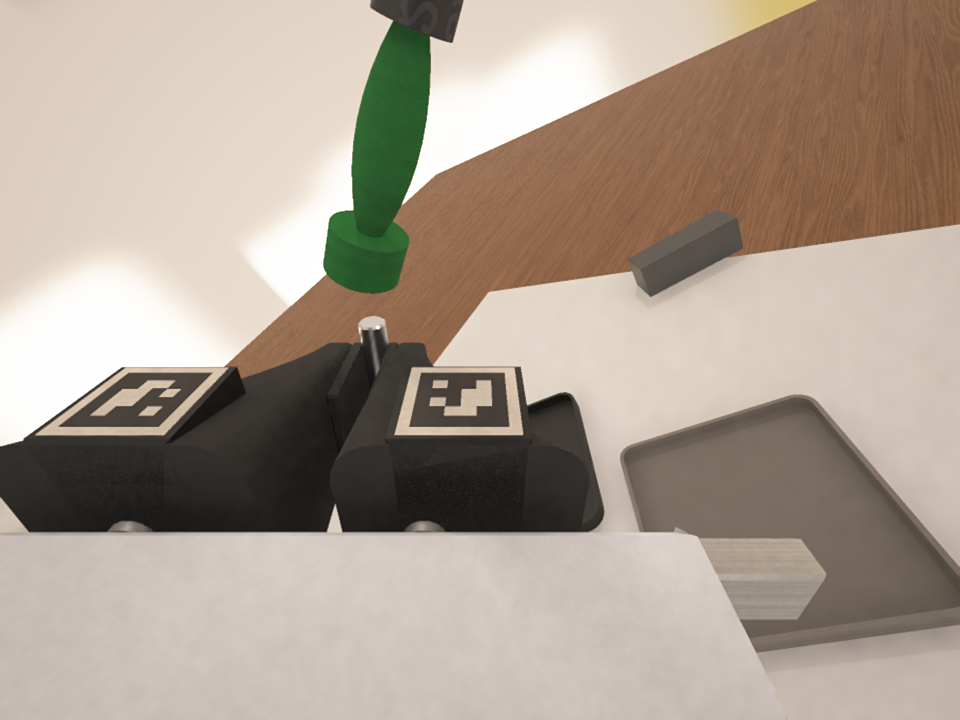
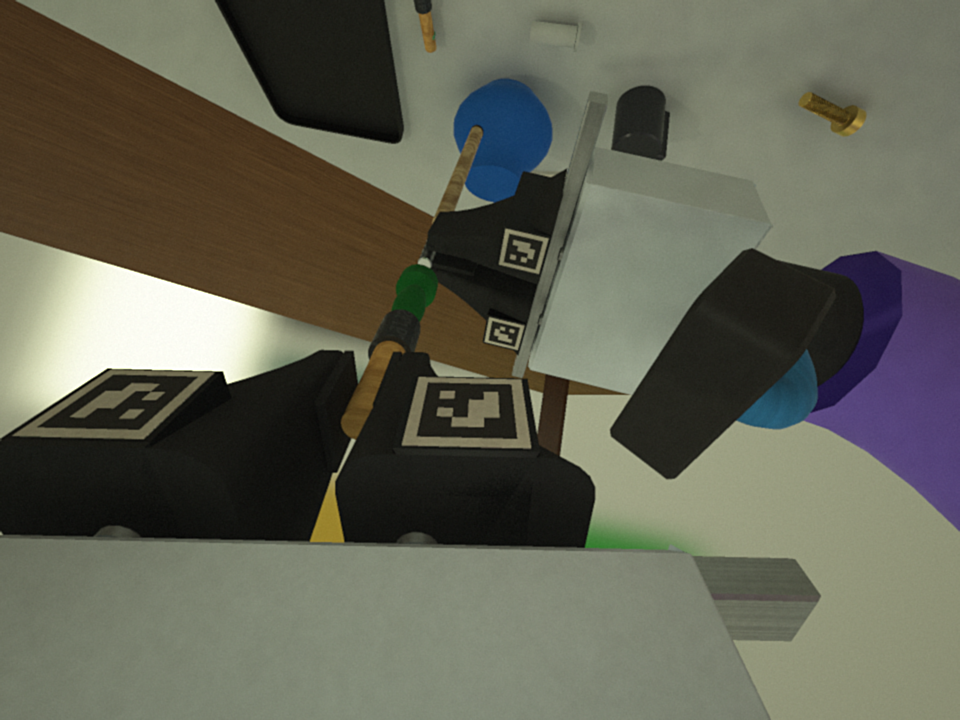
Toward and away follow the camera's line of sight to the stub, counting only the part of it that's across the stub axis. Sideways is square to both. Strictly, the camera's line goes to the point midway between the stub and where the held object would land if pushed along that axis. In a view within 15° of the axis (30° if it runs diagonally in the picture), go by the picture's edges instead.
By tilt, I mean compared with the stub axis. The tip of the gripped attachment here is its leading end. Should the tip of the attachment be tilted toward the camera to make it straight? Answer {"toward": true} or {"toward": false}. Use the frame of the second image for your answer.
{"toward": true}
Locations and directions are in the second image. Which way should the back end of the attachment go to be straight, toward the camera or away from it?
Away from the camera, by 21°.
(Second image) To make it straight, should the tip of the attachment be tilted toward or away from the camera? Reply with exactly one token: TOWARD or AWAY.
TOWARD
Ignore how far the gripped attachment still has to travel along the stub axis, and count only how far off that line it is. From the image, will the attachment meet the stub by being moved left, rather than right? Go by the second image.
Yes
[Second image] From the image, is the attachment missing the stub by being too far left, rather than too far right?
No
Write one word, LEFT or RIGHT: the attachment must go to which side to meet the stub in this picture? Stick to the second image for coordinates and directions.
LEFT
